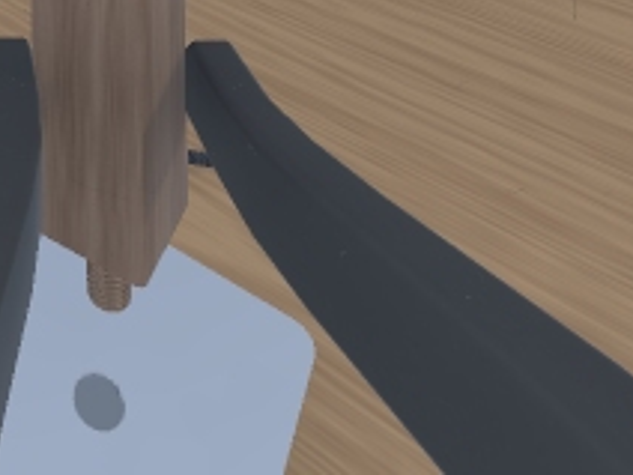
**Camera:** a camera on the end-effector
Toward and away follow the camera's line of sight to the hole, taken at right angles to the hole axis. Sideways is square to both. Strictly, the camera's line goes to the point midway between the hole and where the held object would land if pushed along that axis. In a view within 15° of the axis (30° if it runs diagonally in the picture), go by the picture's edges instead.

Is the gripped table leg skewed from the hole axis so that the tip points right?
Yes
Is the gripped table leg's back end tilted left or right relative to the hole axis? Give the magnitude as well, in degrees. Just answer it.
Left, 5.0 deg
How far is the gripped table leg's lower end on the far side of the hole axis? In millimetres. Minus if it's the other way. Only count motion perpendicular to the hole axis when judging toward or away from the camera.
+6.5
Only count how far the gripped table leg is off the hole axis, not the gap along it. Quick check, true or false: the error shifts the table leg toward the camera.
False
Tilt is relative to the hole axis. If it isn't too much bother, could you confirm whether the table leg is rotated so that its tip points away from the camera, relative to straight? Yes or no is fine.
No
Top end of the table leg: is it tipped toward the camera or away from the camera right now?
away
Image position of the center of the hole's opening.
(98, 400)
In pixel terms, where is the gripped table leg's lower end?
(109, 293)
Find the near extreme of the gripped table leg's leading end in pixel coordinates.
(106, 312)
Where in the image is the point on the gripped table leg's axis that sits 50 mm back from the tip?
(108, 65)
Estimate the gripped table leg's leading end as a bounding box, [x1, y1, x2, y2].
[88, 274, 130, 313]
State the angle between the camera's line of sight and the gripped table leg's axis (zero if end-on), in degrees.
39.3 deg
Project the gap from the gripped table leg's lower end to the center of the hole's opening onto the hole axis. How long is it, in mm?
22.0 mm
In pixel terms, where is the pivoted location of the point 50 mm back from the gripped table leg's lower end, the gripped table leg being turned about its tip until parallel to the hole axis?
(132, 97)
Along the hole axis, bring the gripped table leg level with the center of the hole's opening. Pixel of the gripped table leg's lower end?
(101, 362)
